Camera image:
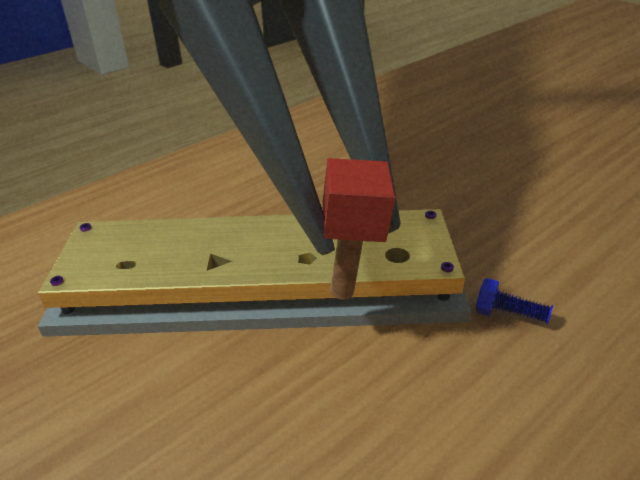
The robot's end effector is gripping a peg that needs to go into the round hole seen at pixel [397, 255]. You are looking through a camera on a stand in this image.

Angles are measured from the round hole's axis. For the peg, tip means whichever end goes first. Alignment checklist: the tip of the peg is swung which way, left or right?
left
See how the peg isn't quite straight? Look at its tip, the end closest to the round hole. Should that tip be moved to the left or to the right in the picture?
Right
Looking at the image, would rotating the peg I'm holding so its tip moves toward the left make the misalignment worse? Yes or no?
Yes
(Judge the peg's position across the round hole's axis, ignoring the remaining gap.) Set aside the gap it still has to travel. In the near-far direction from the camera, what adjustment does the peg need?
Move it farther from the camera.
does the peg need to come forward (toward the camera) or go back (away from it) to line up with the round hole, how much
back, 26.1 mm
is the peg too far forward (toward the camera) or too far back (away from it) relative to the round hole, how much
too far forward, 26.1 mm
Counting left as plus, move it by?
-19.9 mm
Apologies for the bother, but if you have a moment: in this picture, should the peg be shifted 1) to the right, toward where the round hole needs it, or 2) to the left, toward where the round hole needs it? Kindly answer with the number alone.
1
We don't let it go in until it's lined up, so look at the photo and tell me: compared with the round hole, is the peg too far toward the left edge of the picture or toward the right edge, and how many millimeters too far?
Toward the left edge, 19.9 mm
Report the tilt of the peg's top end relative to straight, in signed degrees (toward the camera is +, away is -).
+2.6°
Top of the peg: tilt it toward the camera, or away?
Away
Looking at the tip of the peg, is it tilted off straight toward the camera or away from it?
Away
